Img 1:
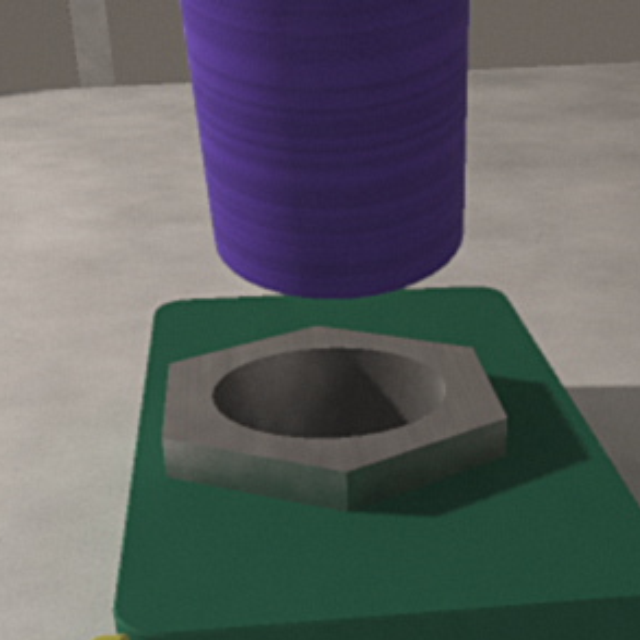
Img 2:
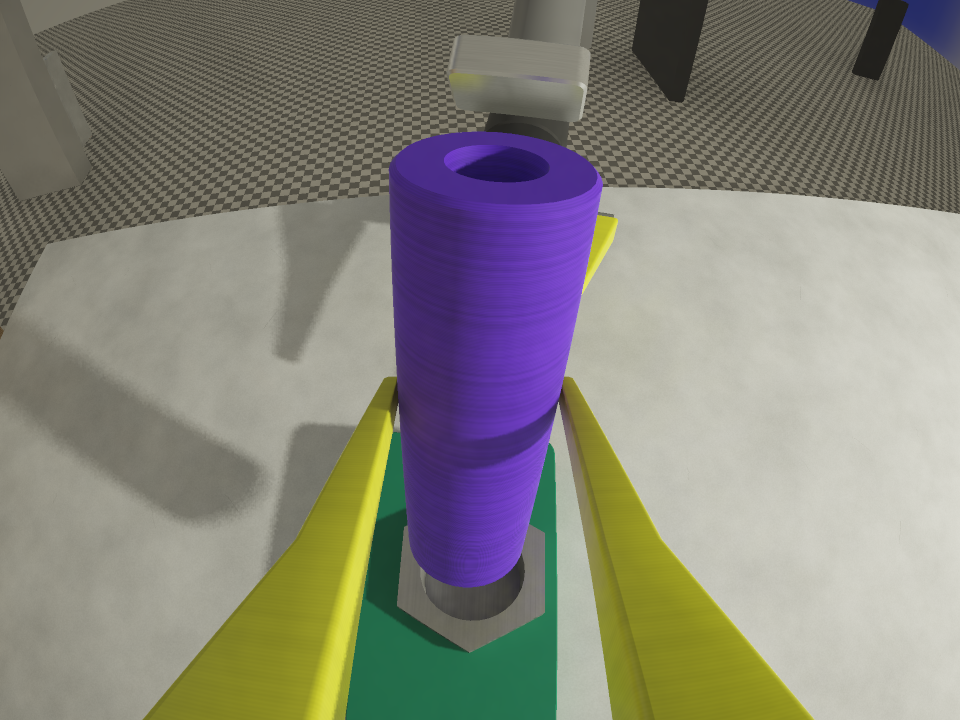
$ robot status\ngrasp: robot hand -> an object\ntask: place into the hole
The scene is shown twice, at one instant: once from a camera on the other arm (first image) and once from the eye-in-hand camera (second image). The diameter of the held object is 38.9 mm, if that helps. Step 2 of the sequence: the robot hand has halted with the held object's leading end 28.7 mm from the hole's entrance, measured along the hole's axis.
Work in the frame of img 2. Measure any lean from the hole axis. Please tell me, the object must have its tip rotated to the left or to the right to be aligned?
To the right.
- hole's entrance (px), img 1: (329, 389)
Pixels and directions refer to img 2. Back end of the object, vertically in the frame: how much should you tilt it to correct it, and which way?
14°, down
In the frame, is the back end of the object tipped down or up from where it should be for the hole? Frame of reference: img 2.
up
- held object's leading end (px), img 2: (466, 536)
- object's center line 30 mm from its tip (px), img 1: (327, 33)
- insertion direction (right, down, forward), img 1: [0.00, 0.85, 0.53]
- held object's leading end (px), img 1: (339, 230)
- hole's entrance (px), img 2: (472, 569)
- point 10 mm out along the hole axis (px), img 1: (327, 333)
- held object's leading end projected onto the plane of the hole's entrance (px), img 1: (345, 401)
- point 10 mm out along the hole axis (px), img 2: (472, 564)
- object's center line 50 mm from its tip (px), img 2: (474, 442)
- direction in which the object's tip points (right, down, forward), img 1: [0.01, 0.69, 0.73]
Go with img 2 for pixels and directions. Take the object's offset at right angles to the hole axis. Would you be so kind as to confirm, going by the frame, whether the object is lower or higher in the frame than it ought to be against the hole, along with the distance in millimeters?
Higher, 6 mm
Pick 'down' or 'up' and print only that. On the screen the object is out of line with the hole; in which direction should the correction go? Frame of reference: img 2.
down
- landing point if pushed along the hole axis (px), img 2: (467, 556)
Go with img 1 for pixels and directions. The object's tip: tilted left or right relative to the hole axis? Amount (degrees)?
right, 1°
